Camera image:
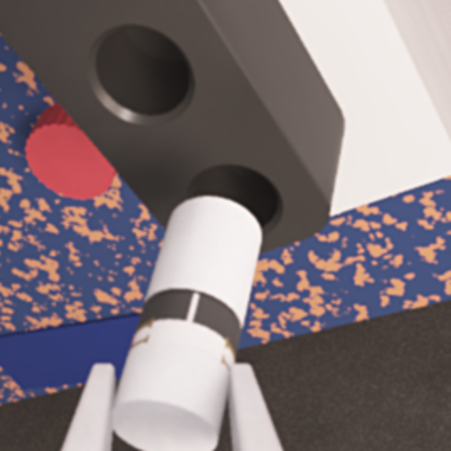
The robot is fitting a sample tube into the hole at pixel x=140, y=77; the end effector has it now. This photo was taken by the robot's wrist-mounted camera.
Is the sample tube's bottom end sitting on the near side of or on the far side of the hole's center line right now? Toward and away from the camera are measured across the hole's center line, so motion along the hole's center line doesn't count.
Far side

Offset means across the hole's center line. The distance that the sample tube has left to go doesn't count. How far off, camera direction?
13 mm too far from the camera.

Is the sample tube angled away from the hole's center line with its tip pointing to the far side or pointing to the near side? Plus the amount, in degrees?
Near side, 1 degree

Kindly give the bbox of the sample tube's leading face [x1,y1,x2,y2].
[174, 198, 256, 259]

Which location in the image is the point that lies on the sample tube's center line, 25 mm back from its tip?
(195, 307)

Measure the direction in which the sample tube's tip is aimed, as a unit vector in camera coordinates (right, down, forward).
[0.22, -0.82, 0.52]

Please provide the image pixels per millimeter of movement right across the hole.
4.1

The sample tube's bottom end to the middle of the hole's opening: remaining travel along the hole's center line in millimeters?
26 mm

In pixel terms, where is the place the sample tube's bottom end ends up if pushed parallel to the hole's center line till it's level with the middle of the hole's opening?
(235, 160)
